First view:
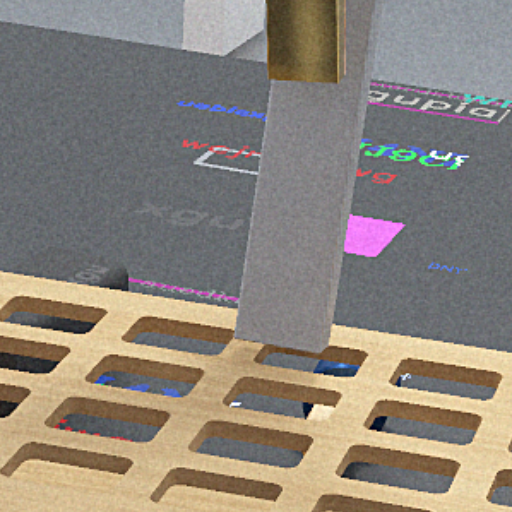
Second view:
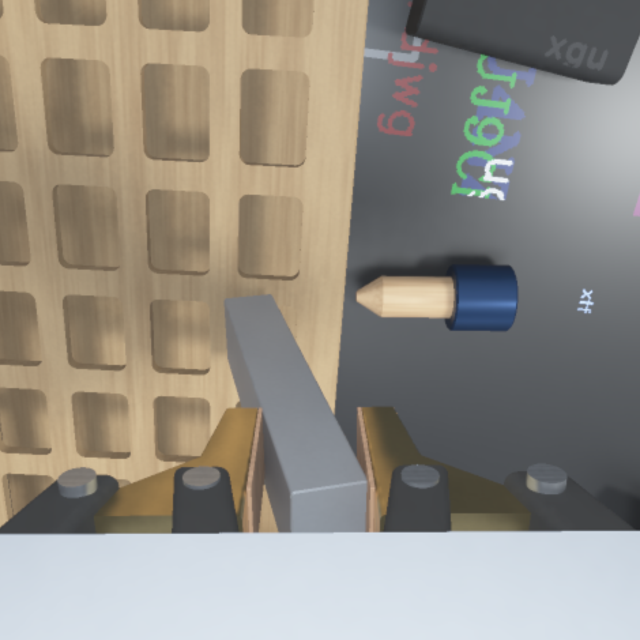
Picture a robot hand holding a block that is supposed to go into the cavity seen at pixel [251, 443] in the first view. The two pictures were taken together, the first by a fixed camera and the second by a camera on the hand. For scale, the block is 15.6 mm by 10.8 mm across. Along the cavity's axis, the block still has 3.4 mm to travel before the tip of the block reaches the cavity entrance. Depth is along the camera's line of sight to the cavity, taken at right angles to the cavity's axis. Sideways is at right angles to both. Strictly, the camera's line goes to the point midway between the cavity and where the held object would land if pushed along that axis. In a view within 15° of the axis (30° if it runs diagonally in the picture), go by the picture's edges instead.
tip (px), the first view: [281, 342]
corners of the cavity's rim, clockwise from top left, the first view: [208, 418], [316, 436], [295, 469], [184, 450]
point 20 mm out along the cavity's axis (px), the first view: [258, 329]
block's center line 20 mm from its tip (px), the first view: [298, 230]
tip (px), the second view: [249, 328]
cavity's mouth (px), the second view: [94, 333]
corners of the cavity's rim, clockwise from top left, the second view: [61, 294], [122, 297], [126, 371], [68, 368]
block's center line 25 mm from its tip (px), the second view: [270, 381]
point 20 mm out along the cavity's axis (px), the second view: [66, 371]
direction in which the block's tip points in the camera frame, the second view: [-0.22, -0.43, 0.88]
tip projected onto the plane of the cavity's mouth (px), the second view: [250, 322]
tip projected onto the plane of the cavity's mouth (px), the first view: [280, 360]

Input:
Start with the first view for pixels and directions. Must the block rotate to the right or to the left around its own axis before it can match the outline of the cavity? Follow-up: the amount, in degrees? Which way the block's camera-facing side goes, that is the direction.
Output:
4° left

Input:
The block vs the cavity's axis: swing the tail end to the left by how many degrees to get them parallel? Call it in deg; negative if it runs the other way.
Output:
5

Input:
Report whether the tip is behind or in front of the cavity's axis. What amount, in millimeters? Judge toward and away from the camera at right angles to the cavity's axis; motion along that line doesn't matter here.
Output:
36.1 mm behind

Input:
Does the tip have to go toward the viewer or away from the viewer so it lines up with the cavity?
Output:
toward

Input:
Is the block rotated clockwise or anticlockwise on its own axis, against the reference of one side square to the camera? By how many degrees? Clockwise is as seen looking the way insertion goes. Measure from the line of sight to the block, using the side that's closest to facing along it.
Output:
8° clockwise

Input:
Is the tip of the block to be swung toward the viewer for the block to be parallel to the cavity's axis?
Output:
no

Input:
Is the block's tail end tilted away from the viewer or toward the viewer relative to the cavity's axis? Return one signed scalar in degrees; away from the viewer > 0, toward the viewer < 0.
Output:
13

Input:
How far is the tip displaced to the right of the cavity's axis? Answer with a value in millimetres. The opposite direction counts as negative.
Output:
4.0

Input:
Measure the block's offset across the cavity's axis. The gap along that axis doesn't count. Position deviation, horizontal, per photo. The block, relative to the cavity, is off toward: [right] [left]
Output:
Right

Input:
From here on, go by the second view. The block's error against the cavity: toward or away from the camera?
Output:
Toward

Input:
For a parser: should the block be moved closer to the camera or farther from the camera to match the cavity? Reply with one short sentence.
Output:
It should be moved farther from the camera.
